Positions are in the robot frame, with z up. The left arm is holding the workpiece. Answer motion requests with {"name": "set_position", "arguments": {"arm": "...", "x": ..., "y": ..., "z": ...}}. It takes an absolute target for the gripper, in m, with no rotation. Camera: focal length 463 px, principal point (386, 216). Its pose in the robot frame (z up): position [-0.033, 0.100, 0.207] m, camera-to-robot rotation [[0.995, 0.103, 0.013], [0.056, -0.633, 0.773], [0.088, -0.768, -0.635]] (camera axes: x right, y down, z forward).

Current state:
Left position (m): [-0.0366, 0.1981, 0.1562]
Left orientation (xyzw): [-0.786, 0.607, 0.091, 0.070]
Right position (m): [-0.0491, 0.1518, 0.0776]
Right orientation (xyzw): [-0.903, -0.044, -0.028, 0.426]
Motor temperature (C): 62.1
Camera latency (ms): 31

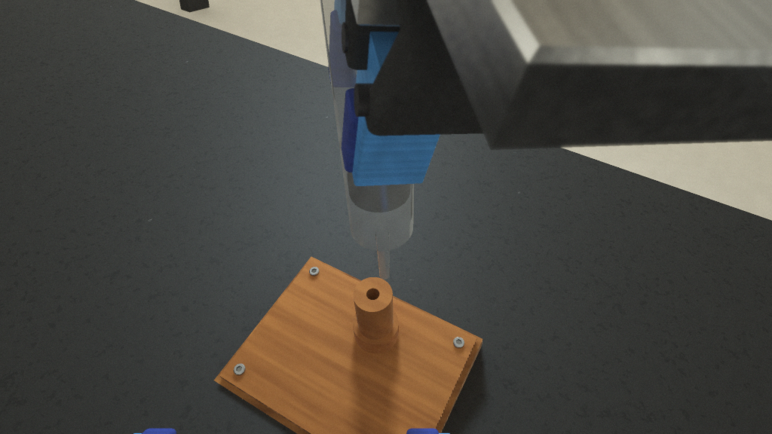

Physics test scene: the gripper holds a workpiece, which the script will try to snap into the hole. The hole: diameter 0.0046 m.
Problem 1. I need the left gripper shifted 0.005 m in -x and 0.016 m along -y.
{"name": "set_position", "arguments": {"arm": "left", "x": -0.0416, "y": 0.1821, "z": 0.1562}}

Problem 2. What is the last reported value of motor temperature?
62.1 C
